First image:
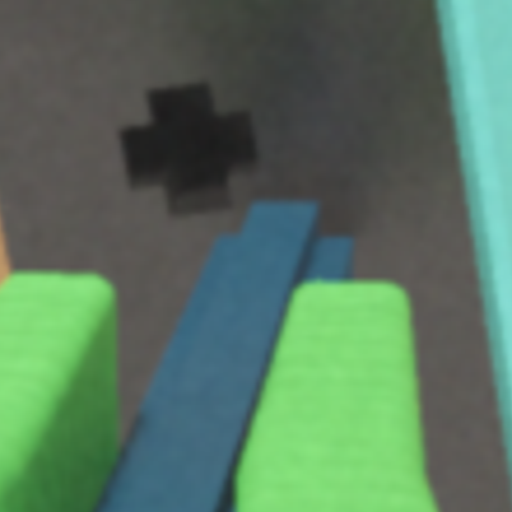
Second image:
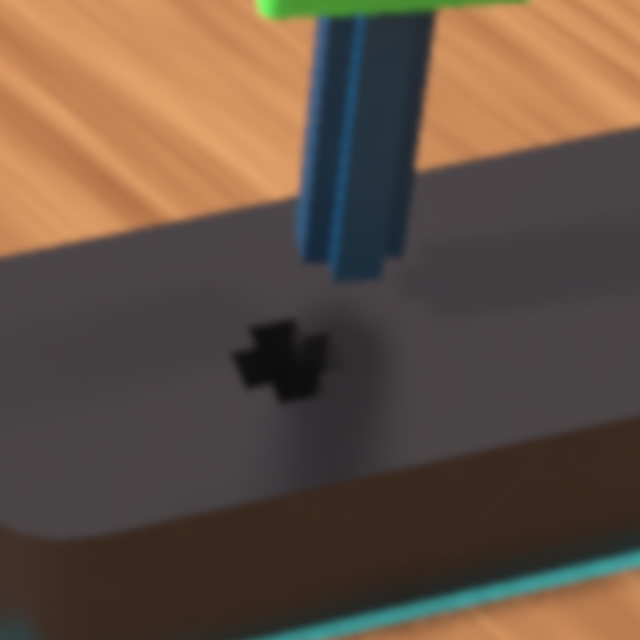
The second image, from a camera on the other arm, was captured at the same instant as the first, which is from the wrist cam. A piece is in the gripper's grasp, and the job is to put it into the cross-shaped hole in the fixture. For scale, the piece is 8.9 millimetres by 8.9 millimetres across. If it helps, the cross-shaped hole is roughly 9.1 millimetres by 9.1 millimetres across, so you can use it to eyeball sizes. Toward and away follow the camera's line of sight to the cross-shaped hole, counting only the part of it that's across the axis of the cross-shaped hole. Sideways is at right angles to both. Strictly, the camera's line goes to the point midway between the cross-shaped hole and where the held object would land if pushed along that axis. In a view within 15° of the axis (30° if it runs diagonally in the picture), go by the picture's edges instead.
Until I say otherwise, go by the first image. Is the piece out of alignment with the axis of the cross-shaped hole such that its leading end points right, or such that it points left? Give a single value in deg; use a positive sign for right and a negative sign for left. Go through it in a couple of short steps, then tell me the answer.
Leading end at (286, 265)
30 mm back along its center line: (229, 428)
If it were straight, that would be at (241, 425)
The difference has a component of 10.0 px left
At about 18.3 px/mm, that's 10.0 / 18.3 = 0.5 mm
Its back end leans asin(0.5 / 30) = 1° that way, so its leading end points right
Answer: 1
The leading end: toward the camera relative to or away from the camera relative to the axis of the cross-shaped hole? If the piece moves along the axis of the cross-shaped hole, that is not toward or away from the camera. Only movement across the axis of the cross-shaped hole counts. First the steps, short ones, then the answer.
The first image: leading end at (286, 265), cross-shaped hole at (189, 150)
The second image: leading end at (348, 245), cross-shaped hole at (287, 360)
Let g be the gap along the axis, d the offset away from the first image's camera, and s the offset to the right in the first image
s ≈ 8.8 mm
In the first image it looks 4.1 mm out along the axis: 0.28 g + 0.96 d - 0.09 s = 4.1
In the second image it looks 10.4 mm out along the axis: 0.65 g - 0.1 d + 0.76 s = 10.4
Solving: g = 6.2 mm, d = 3.3 mm
Answer: Away
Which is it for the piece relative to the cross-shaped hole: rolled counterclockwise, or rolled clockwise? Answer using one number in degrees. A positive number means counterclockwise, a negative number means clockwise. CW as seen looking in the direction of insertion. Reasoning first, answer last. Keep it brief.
Across its leading end, its midline runs from (226, 263) to (347, 266)
Matched to the cross-shaped hole, that would run from (227, 272) to (346, 257)
So it's rolled about 9° clockwise
Answer: -9
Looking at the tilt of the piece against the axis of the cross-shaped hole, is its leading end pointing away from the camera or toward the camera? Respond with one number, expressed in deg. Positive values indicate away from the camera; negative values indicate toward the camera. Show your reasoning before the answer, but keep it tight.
If it were straight, the piece would be seen about 18° from end-on
It's seen about 18° from end-on
Its back end leans 18 - 18 = 0°
Answer: 0
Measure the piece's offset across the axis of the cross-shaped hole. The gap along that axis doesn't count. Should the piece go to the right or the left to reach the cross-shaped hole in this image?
The left
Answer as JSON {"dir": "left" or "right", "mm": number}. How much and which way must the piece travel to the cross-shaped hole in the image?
{"dir": "left", "mm": 8.8}
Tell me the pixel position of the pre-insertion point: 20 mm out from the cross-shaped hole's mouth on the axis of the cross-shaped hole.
(149, 232)
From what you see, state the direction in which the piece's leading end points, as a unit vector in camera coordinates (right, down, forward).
[0.00, -0.29, 0.96]
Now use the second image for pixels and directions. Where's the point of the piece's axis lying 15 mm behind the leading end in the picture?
(362, 128)
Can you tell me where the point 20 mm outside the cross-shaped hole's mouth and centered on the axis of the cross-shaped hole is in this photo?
(301, 203)
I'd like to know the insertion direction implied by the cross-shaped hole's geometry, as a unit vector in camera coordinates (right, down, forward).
[-0.01, 0.67, 0.74]
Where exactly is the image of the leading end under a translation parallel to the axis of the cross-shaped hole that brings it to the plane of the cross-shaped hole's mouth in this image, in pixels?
(343, 293)
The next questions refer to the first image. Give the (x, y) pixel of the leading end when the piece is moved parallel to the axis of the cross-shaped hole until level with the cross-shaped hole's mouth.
(294, 238)
